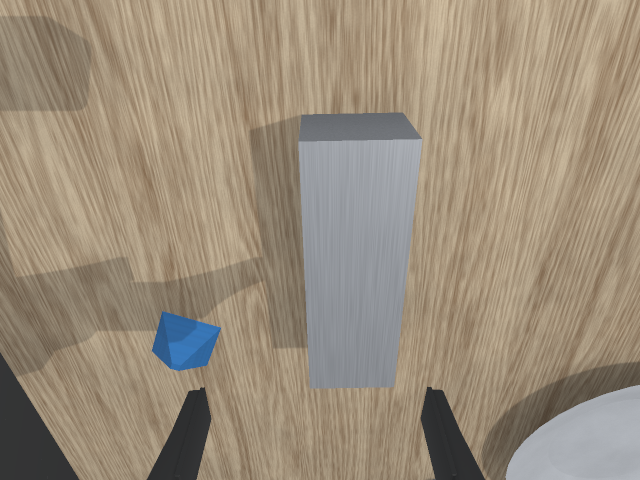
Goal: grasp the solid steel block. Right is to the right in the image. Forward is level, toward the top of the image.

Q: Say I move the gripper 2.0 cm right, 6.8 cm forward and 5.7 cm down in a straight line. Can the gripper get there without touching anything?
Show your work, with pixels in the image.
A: Path of the gripper's tip: [316, 402] to [371, 147]
Height above the table: 11.4 cm to 5.7 cm
Nothing is in the way.
Answer: Yes
